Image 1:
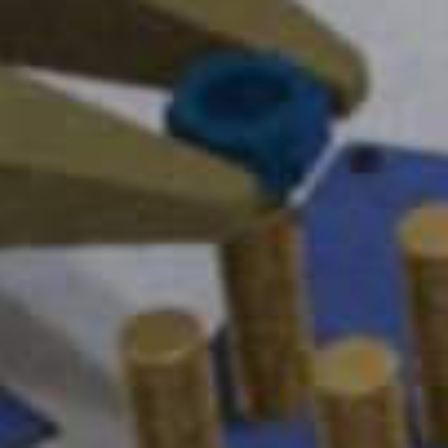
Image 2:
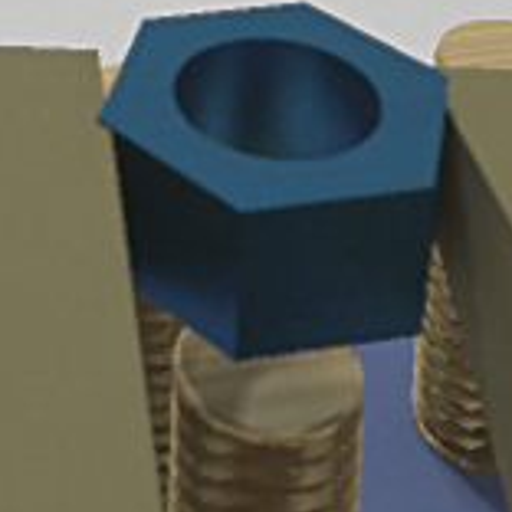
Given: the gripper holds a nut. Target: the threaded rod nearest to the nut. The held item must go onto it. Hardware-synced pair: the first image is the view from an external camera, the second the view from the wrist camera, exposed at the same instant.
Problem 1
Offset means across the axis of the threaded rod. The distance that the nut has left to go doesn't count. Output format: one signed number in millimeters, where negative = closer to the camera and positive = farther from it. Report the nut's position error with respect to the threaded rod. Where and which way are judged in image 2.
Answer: 1.1

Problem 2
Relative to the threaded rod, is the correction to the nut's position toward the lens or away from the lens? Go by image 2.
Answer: Toward the lens

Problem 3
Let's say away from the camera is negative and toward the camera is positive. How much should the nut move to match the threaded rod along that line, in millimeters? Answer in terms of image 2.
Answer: +1.1 mm
